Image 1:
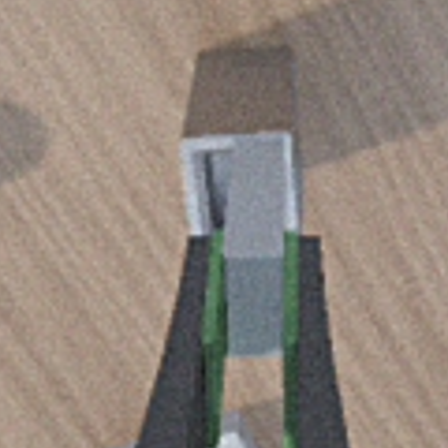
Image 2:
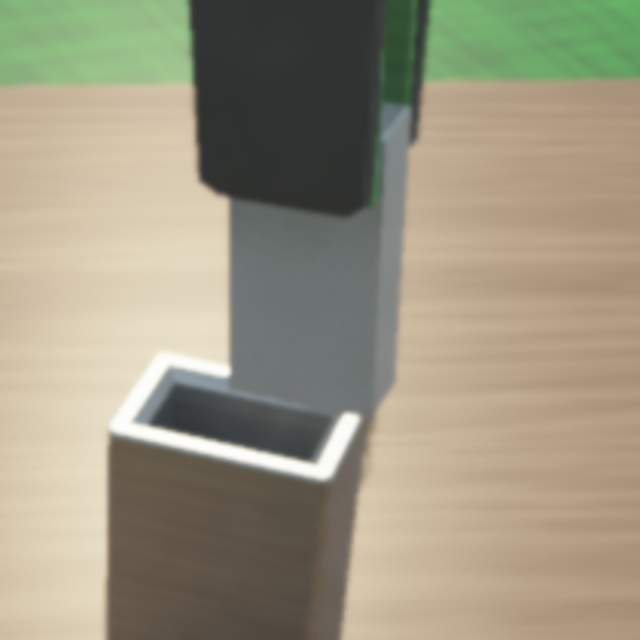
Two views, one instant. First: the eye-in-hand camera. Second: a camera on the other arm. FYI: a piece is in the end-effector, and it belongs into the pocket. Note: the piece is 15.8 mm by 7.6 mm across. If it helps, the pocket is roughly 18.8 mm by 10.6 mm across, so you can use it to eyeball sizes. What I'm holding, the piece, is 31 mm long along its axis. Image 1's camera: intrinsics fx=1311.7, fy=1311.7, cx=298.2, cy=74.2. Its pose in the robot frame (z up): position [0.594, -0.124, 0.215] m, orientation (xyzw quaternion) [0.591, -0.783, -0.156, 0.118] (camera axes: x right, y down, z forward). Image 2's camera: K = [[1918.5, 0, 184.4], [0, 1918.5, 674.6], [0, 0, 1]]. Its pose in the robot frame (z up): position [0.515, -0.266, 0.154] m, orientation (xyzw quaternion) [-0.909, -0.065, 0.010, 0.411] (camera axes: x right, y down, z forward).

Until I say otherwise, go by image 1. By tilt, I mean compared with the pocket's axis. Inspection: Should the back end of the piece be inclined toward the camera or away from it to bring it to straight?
The back end should be inclined 4° toward the camera.
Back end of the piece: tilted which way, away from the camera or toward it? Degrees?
Away from the camera, 4°
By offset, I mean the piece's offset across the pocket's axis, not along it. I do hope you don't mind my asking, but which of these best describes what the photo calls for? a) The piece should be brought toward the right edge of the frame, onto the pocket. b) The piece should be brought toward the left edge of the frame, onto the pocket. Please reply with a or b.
b
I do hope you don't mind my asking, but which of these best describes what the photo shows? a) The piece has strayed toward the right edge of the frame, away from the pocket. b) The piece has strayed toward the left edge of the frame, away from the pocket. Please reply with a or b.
a
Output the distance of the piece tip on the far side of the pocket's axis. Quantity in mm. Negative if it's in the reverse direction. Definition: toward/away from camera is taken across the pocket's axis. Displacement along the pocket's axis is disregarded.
-9.2
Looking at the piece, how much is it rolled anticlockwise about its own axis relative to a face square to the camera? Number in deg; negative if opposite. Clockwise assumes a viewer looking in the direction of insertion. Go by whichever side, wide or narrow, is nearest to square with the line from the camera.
3
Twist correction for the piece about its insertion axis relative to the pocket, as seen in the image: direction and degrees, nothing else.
counterclockwise 4°
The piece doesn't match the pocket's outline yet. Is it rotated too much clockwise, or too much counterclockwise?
It's rotated too much clockwise.
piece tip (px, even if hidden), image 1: [260, 181]
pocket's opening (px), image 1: [242, 210]
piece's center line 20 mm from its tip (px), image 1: [256, 258]
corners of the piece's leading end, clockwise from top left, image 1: [236, 136], [283, 136], [283, 224], [238, 224]
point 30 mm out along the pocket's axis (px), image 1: [233, 318]
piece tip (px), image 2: [312, 388]
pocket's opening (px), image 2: [240, 413]
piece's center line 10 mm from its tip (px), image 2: [314, 304]
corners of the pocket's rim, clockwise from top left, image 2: [175, 371], [335, 406], [308, 457], [143, 420]
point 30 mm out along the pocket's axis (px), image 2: [257, 161]
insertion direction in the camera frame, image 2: [-0.04, 0.75, 0.66]
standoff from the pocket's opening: 7.6 mm
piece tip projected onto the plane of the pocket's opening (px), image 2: [306, 448]
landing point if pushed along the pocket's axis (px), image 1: [261, 158]
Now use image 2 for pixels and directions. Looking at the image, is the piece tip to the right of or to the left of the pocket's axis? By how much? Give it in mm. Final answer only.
7.5 mm right
